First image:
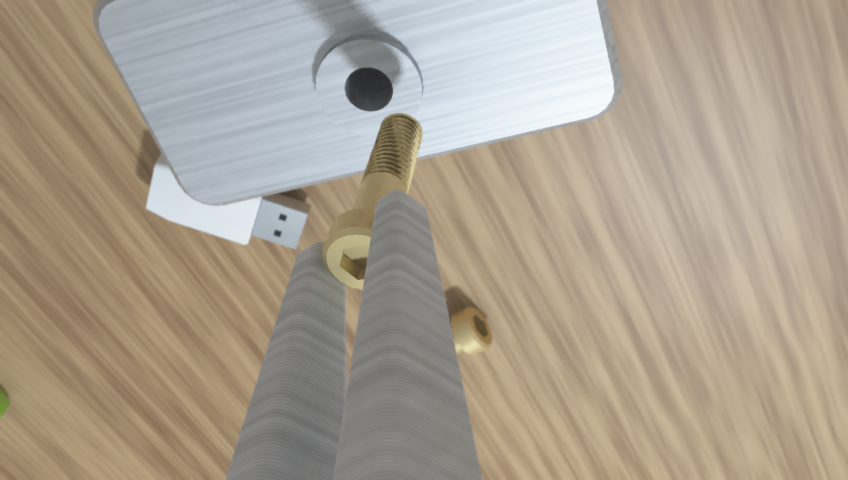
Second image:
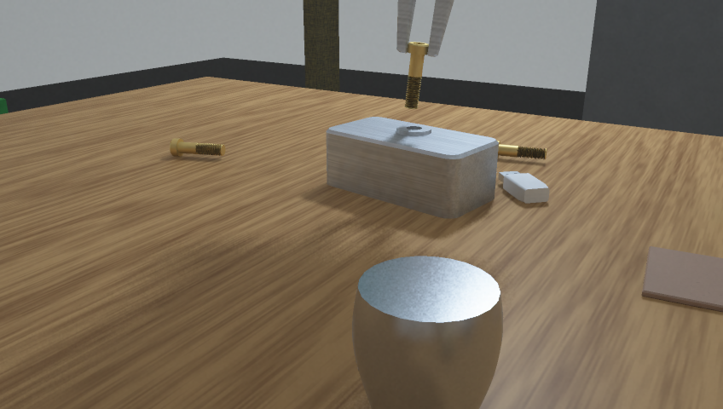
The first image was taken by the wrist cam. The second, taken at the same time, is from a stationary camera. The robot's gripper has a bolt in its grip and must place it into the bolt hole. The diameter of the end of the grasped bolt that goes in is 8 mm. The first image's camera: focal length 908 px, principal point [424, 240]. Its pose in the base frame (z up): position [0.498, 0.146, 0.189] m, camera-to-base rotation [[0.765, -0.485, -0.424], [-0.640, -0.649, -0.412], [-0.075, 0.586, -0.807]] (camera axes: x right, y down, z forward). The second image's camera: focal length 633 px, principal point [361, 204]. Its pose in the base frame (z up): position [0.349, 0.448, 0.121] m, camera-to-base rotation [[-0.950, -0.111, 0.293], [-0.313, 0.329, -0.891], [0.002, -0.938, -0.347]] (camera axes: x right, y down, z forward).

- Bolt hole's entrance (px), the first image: [368, 89]
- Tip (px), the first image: [401, 130]
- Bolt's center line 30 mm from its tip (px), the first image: [370, 235]
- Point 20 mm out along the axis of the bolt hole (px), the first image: [354, 143]
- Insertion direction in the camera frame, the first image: [0.07, -0.59, 0.81]
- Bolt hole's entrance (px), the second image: [414, 128]
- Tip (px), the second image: [411, 107]
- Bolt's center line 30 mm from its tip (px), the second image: [417, 55]
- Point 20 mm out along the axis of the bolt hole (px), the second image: [415, 93]
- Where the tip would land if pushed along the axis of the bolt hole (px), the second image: [410, 125]
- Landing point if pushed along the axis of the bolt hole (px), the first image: [406, 104]
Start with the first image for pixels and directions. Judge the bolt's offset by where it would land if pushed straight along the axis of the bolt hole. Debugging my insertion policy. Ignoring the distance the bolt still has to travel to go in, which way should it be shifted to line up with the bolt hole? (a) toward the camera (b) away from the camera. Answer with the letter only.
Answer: a
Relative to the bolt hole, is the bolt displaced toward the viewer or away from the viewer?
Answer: Away from the viewer
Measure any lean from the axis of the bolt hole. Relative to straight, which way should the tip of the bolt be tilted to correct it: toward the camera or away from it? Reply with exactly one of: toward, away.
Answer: away
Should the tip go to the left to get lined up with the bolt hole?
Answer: Yes
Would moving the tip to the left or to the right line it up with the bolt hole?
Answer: Left
